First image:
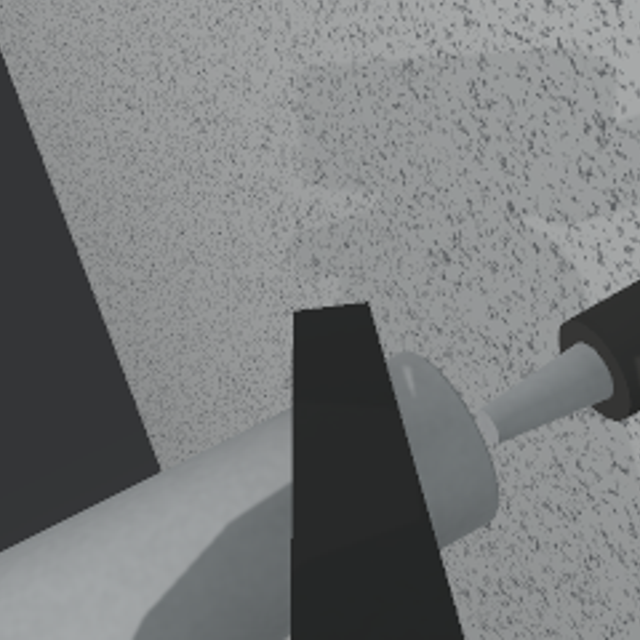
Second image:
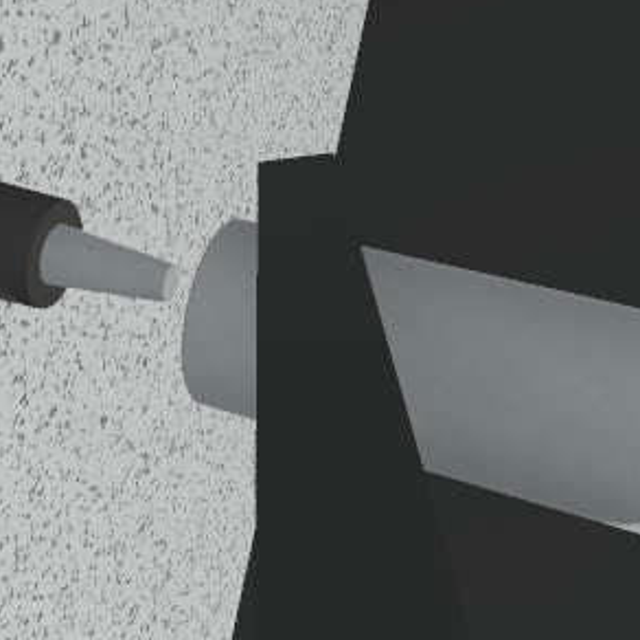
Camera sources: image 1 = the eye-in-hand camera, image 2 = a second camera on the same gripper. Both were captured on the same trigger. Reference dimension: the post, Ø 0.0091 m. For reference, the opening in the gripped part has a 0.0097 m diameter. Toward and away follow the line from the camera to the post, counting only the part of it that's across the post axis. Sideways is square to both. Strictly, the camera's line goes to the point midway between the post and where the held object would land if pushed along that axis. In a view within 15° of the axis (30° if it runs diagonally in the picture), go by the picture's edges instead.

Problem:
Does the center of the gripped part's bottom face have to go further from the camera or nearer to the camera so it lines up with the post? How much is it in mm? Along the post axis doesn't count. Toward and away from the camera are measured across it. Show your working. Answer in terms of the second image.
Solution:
The second image: leading end at (217, 308), post at (170, 283)
The first image: leading end at (446, 433), post at (487, 426)
Let g be the gap along the axis, d the offset away from the second image's camera, and s the offset downward in the second image
s ≈ 0.9 mm
In the second image it looks 3.7 mm out along the axis: 0.93 g + 0.38 d = 3.7
In the first image it looks -0.9 mm across the axis (down is positive): -0.96 d + 0.29 s = -0.9
Solving: g = 3.5 mm, d = 1.2 mm
Answer: nearer, 1.2 mm
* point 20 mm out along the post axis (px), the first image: (250, 554)
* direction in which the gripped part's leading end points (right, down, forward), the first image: [0.89, -0.33, 0.33]
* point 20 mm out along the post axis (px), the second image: (439, 351)
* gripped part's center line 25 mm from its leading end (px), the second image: (570, 400)
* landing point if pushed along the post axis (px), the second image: (174, 297)
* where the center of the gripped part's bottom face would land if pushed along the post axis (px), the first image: (486, 412)

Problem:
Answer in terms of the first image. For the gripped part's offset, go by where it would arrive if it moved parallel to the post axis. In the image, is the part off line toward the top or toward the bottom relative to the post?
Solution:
Toward the top

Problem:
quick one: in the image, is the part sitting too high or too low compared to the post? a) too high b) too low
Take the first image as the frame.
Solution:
a
